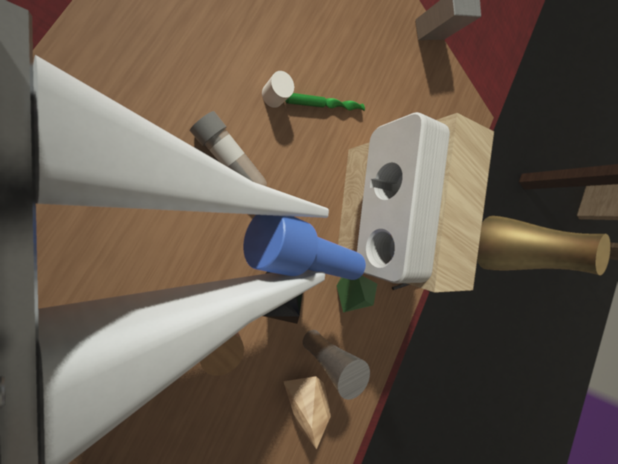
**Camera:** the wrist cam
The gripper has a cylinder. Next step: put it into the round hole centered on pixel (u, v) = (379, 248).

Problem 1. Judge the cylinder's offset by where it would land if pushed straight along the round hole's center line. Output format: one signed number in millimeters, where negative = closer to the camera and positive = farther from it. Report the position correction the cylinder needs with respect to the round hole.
-12.5

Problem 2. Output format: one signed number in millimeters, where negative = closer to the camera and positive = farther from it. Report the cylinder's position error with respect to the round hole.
12.5

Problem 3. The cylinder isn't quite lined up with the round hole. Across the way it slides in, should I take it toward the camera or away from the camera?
toward

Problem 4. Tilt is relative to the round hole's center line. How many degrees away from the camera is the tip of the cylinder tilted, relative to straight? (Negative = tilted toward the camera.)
19°

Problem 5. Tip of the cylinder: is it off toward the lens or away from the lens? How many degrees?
Away from the lens, 19°

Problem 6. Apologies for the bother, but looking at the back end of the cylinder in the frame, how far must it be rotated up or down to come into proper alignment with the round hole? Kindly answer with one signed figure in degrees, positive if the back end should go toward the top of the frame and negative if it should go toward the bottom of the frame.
-10°

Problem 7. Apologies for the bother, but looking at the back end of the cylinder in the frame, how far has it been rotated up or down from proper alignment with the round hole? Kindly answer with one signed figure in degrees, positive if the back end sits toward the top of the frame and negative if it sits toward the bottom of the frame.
+10°

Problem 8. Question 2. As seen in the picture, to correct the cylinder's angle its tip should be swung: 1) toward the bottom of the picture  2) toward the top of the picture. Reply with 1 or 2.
2

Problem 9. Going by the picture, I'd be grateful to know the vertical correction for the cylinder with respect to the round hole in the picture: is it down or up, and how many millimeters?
Up, 11.7 mm

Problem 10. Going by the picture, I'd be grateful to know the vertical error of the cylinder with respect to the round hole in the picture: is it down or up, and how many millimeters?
Down, 11.7 mm
